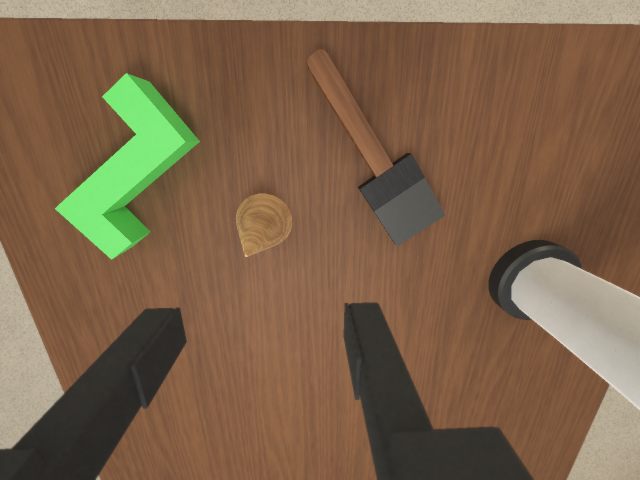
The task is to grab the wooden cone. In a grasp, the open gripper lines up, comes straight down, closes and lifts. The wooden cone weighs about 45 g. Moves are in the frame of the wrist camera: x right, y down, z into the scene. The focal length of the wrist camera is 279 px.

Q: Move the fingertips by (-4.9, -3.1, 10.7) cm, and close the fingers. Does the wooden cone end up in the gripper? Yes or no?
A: Yes

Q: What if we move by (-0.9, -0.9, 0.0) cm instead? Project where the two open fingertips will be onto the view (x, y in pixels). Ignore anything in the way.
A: (163, 304) and (324, 300)
